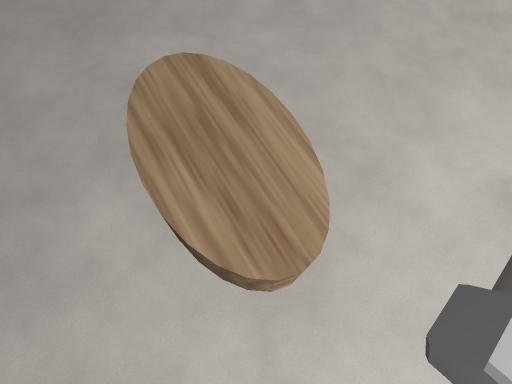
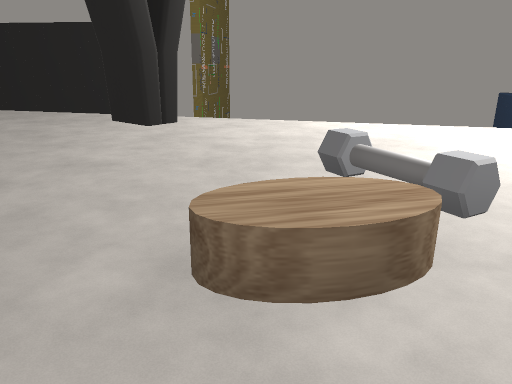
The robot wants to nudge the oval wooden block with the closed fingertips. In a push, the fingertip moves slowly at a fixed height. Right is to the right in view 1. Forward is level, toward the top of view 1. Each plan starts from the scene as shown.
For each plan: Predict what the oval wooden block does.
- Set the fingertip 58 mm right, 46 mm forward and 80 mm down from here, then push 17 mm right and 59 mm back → It slides along with almost no turn.
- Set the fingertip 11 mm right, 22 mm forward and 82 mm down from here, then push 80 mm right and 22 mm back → It slides, and turns clockwise by about 25° (seen from above).
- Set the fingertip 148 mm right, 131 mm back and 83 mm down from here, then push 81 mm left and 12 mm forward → It slides, and turns clockwise by about 35° (seen from above).
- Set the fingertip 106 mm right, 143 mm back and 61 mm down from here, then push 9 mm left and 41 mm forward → It slides along with almost no turn.
